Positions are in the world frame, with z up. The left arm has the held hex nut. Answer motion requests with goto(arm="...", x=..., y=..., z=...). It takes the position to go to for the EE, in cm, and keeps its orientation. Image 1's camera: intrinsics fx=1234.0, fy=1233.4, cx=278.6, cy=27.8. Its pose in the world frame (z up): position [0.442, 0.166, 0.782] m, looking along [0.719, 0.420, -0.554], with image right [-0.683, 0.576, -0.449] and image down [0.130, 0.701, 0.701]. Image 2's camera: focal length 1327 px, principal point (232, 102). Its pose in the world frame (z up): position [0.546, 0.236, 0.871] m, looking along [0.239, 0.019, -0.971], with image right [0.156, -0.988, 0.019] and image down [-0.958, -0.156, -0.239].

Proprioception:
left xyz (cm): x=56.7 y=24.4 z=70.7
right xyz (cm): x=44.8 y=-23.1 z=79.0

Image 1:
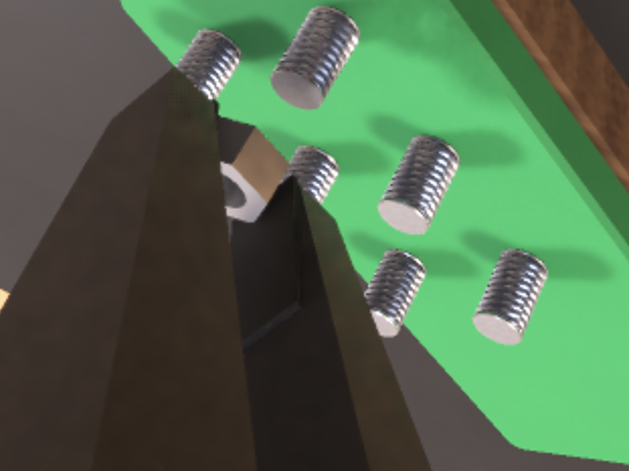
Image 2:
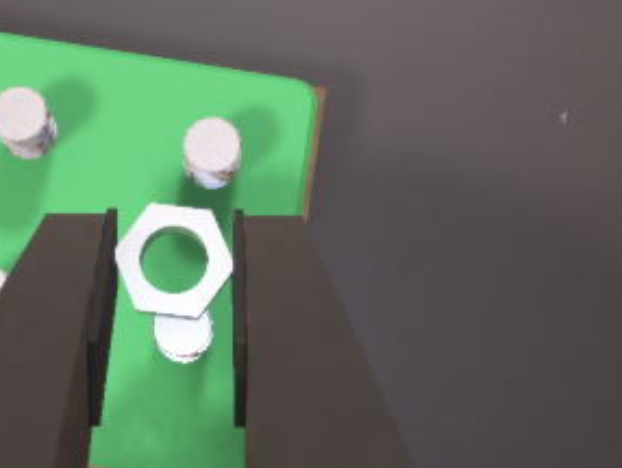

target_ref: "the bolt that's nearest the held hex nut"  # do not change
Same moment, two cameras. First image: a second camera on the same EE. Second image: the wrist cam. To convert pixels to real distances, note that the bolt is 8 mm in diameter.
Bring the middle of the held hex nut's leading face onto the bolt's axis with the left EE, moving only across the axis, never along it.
goto(arm="left", x=56.0, y=24.2, z=70.7)
